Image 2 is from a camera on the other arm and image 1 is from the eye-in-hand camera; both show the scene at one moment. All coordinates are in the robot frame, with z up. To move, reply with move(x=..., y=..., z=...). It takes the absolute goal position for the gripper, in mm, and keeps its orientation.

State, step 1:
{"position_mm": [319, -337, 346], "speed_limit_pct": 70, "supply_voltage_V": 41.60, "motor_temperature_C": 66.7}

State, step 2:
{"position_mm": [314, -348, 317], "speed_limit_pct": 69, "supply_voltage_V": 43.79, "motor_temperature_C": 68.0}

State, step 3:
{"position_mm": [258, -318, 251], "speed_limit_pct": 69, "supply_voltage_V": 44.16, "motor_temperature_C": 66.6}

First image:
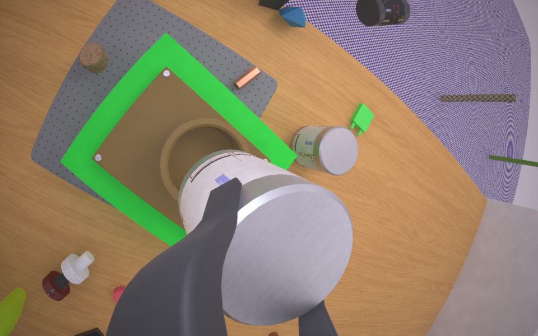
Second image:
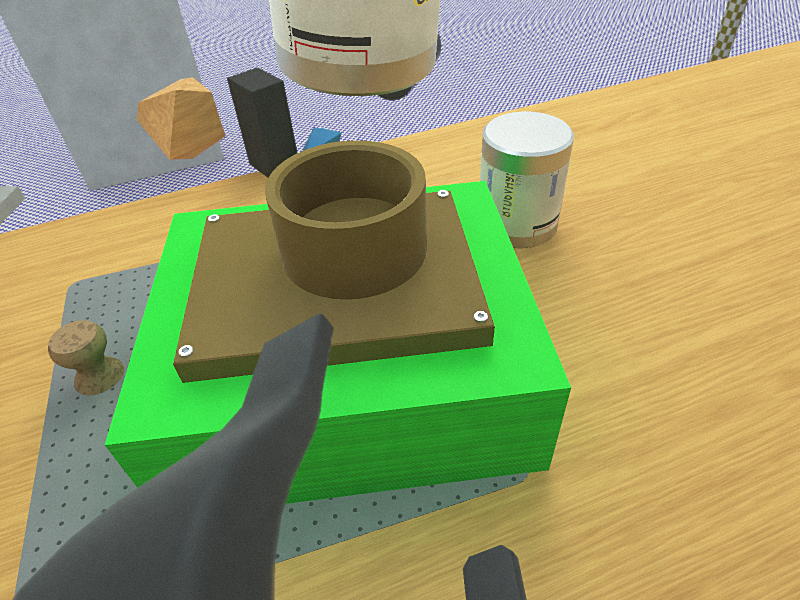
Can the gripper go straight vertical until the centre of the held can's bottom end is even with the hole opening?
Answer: move(x=258, y=-318, z=193)
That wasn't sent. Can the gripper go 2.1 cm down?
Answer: move(x=258, y=-318, z=230)
